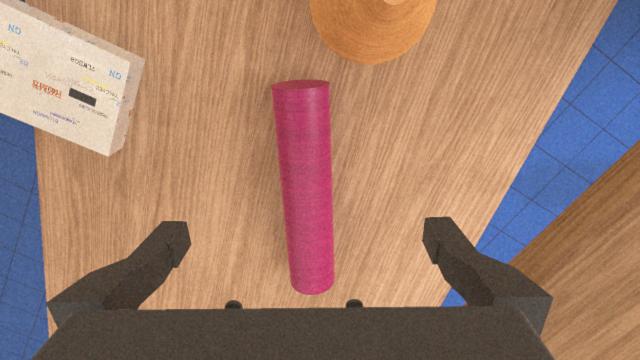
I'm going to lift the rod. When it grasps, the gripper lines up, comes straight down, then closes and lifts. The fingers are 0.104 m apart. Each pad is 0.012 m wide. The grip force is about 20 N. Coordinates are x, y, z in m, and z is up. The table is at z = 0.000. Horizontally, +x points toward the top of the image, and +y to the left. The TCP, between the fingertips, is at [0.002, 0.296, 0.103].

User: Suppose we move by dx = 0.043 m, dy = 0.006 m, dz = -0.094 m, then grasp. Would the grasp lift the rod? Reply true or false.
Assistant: true

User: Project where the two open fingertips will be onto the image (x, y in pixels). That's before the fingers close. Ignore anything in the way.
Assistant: [221, 95] and [383, 91]

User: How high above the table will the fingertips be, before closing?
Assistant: 0.009 m

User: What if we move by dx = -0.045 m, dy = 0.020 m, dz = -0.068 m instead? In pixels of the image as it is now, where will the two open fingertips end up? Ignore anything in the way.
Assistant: [206, 231] and [358, 229]

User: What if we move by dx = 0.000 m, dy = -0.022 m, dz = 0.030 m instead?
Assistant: [220, 278] and [506, 275]

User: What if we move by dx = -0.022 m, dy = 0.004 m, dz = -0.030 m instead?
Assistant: [208, 234] and [396, 231]

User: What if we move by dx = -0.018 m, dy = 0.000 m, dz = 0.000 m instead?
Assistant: [195, 265] and [418, 262]

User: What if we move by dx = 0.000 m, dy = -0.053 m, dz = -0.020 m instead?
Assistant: [309, 210] and [519, 207]

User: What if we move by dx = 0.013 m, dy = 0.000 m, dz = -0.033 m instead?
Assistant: [208, 175] and [409, 171]

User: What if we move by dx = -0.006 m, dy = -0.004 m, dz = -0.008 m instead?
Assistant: [205, 234] and [424, 231]
